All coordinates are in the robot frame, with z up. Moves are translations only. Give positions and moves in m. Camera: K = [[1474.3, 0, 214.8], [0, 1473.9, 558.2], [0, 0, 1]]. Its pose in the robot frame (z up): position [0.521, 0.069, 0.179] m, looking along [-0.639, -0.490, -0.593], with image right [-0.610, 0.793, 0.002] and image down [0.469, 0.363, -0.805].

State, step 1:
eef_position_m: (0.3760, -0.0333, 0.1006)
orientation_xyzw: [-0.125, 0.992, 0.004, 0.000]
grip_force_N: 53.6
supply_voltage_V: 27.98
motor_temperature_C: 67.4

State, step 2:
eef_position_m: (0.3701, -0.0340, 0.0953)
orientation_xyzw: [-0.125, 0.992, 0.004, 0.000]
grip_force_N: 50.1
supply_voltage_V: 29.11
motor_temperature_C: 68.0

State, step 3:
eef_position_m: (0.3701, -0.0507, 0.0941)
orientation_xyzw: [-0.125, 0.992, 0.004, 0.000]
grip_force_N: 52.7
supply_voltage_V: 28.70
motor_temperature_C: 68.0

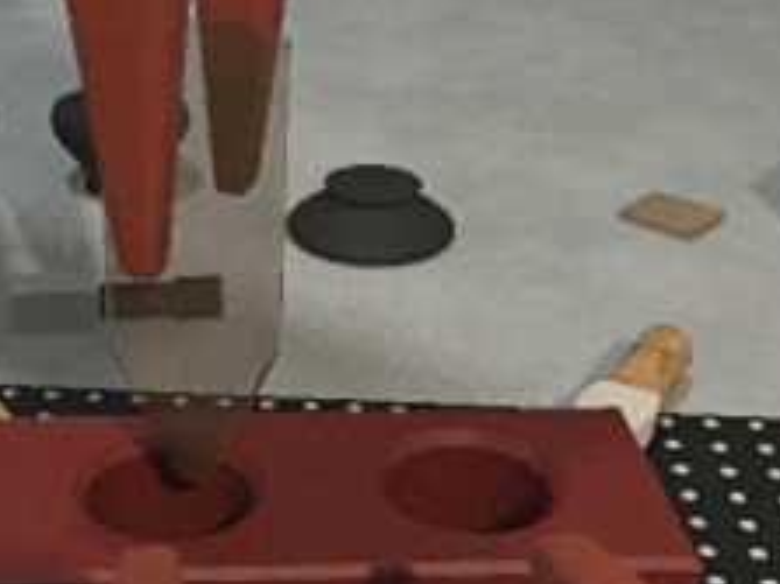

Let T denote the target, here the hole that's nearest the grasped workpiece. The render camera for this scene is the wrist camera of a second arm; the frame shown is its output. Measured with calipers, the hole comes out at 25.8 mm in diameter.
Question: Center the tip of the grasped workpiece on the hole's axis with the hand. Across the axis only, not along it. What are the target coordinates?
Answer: (0.3752, -0.0520, 0.0941)
